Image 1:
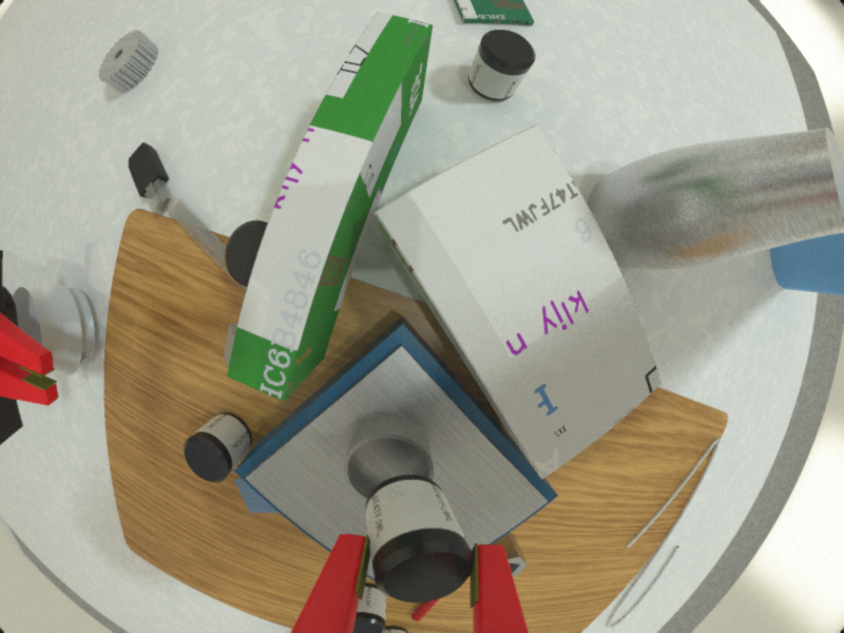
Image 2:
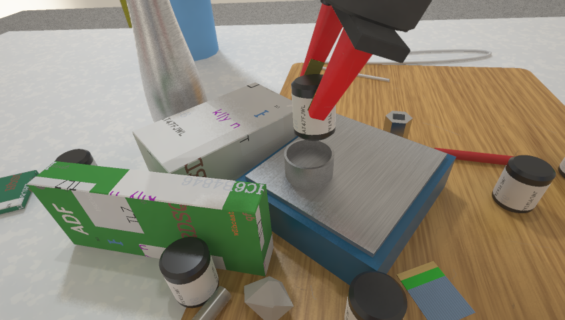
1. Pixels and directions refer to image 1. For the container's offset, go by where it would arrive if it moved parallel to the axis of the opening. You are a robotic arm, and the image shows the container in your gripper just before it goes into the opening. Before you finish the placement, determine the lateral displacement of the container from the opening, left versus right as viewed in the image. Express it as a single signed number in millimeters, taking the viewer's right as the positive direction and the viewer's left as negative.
+5.3 mm
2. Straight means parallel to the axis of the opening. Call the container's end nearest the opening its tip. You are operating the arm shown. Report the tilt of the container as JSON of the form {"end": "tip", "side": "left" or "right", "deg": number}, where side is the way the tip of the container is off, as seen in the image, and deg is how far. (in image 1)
{"end": "tip", "side": "left", "deg": 8}
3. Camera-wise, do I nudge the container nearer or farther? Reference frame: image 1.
nearer
